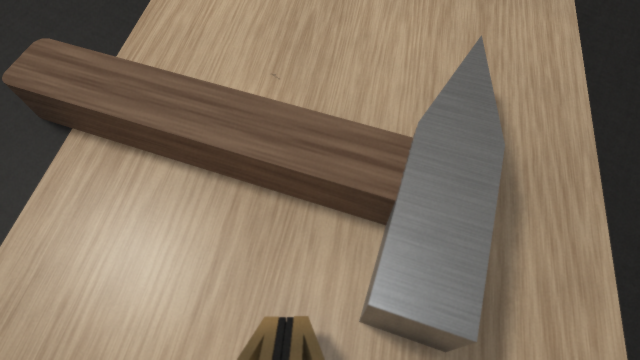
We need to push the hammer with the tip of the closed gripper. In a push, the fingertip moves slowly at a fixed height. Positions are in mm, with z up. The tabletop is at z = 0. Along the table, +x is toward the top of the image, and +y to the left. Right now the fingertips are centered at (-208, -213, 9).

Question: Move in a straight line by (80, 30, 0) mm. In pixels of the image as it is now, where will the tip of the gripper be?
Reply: (219, 117)

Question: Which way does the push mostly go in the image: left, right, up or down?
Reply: up

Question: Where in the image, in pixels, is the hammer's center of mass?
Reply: (416, 192)

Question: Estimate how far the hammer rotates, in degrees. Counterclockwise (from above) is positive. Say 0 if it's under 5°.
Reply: -15
